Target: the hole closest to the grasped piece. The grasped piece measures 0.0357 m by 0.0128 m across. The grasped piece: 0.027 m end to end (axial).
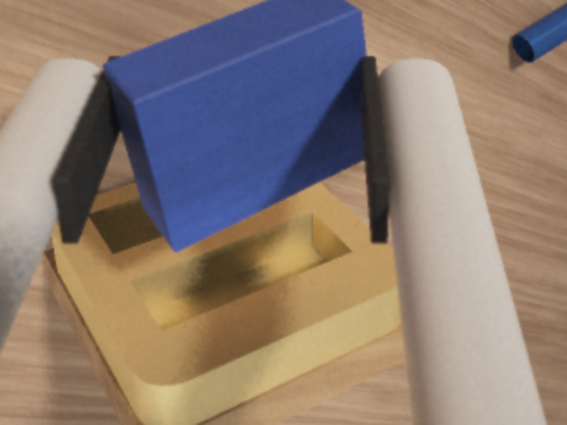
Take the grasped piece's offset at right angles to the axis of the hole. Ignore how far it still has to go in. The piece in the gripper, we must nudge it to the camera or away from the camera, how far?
Away from the camera, 7 mm.
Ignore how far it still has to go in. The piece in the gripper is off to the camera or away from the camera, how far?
To the camera, 7 mm.
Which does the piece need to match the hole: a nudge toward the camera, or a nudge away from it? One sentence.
It needs a nudge away from the camera.
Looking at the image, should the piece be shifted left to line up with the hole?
Yes
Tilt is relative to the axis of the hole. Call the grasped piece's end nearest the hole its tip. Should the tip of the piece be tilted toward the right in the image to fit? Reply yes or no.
no
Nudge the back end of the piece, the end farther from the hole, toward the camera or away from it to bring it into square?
Away from it
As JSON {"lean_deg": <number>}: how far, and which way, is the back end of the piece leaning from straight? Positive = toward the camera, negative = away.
{"lean_deg": 4}
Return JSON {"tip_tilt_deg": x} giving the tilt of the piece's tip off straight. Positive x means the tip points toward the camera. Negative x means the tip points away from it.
{"tip_tilt_deg": -4}
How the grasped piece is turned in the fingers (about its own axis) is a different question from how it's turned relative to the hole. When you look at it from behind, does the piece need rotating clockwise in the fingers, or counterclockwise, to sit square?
clockwise
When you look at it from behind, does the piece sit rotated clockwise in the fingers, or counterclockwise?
counterclockwise
